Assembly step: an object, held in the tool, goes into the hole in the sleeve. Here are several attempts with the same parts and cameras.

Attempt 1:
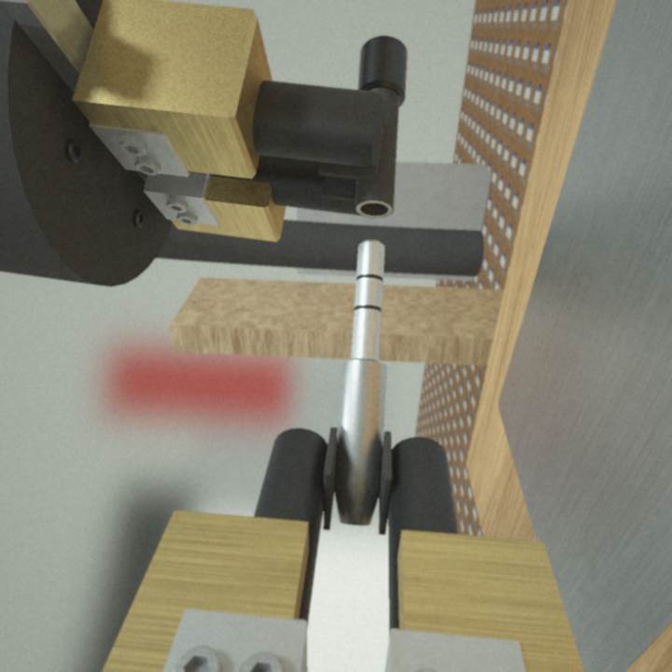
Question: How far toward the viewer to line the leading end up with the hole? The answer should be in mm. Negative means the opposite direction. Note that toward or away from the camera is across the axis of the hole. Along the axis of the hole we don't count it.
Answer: -0.1
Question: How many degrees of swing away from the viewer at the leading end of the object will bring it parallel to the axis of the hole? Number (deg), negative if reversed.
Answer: 0
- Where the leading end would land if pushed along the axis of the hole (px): [374, 209]

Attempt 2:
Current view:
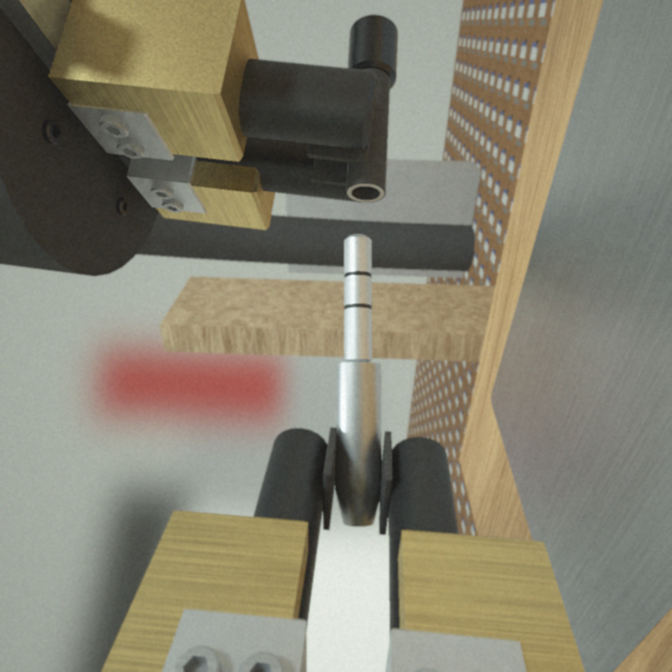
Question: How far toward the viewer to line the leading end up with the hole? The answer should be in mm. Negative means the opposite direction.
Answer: -0.2
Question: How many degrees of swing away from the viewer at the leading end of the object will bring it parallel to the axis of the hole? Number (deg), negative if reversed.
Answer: 5
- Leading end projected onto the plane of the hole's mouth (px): [360, 192]
